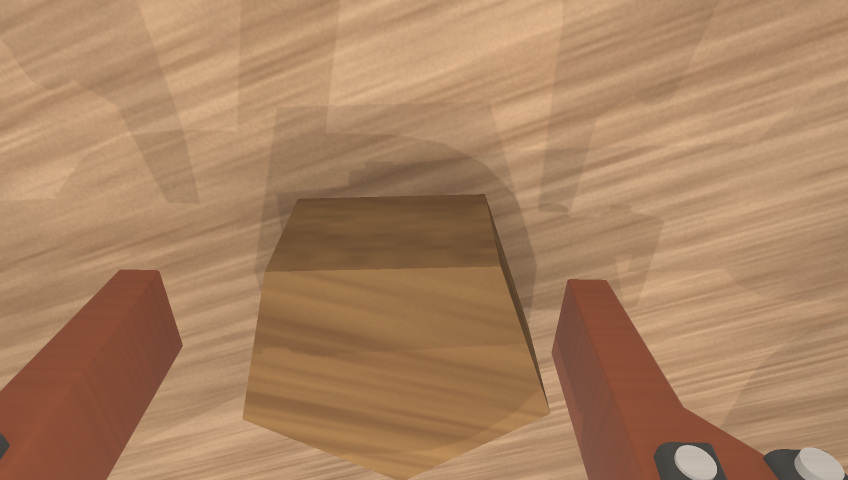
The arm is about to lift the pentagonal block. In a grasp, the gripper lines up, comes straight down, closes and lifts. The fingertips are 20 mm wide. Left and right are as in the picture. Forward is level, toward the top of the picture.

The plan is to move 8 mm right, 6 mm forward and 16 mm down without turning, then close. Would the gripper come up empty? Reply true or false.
false
